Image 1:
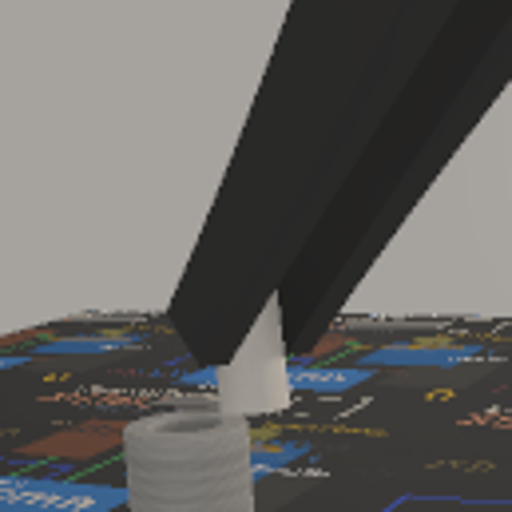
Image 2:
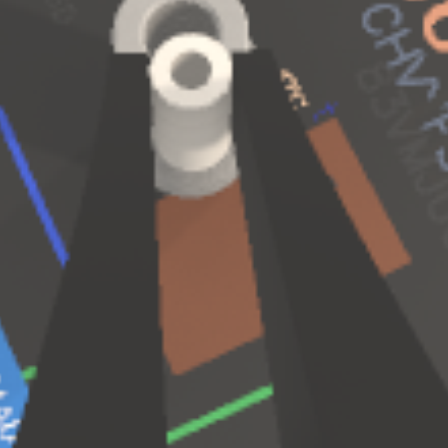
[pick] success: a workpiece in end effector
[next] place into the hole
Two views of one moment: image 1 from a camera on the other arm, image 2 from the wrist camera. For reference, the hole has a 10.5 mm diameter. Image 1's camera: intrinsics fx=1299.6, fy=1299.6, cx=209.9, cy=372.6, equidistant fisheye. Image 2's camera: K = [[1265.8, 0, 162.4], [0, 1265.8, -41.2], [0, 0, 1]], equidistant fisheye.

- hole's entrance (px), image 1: [185, 424]
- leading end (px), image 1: [256, 409]
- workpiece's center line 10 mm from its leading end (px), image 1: [247, 341]
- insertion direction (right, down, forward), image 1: [0.07, 0.98, 0.19]
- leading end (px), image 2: [192, 136]
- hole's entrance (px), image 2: [180, 32]
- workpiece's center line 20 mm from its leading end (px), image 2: [190, 74]
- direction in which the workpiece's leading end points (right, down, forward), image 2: [0.03, 0.50, 0.87]
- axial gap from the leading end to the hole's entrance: 4.4 mm
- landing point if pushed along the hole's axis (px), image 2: [193, 144]
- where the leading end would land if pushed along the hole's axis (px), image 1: [257, 438]
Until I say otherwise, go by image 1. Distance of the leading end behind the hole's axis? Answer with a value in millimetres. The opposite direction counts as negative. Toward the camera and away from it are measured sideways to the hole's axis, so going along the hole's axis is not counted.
-12.6
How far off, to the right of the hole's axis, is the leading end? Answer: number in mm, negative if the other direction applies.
10.8
